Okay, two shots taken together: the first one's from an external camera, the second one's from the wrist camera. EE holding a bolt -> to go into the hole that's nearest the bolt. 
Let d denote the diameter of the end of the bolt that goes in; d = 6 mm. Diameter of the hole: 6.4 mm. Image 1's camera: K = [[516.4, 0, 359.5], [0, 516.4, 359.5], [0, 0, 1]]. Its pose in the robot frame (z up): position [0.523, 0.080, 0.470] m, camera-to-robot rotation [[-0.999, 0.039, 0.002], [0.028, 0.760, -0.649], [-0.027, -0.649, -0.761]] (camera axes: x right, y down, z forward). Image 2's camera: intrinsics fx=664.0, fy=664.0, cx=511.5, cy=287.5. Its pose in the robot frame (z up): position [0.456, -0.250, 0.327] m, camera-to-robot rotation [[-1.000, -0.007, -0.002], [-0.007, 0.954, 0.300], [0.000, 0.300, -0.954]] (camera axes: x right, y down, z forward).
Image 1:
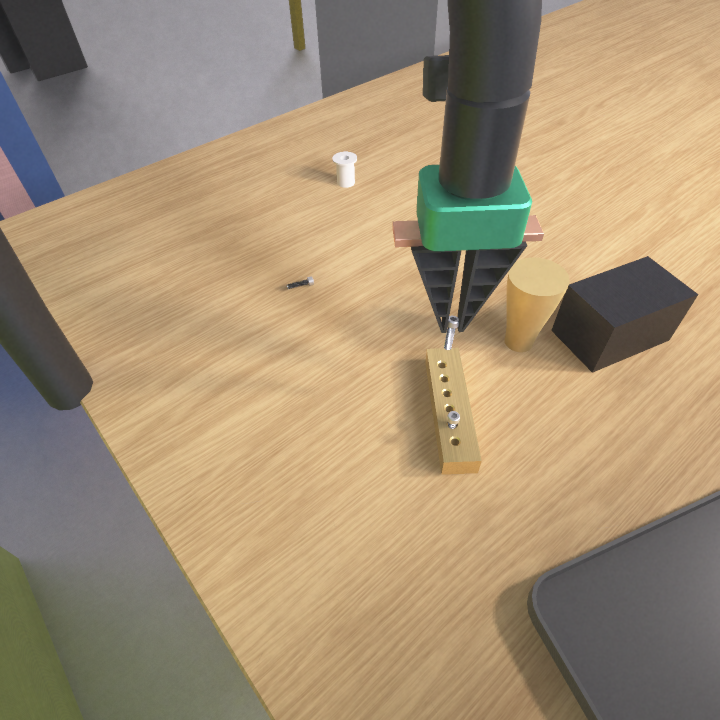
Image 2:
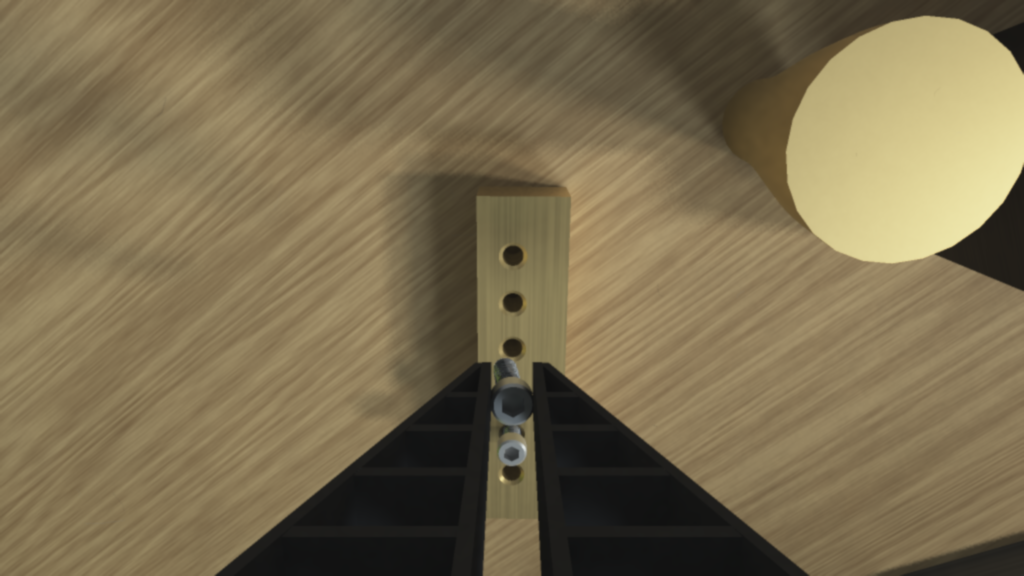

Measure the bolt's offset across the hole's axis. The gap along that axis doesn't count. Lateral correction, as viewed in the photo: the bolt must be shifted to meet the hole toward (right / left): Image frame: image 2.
Right
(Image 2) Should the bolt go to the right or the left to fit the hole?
It should go to the right.
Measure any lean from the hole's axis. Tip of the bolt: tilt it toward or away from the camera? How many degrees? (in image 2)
Toward, 8°
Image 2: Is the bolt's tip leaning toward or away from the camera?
It's leaning away from the camera.
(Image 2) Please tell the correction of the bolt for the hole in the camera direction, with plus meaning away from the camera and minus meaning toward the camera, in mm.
-3.0 mm
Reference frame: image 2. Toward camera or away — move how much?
3.0 mm toward the camera.
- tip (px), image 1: (447, 347)
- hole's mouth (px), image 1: (444, 378)
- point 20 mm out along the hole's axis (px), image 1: (446, 362)
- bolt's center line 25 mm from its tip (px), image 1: (452, 321)
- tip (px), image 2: (504, 368)
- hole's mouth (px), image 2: (512, 304)
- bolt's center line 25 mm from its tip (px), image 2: (512, 401)
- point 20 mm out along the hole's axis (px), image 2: (512, 327)
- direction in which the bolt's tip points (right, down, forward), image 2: [-0.07, -0.16, 0.98]
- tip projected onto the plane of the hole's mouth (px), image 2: (506, 313)
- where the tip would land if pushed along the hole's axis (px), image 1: (442, 381)
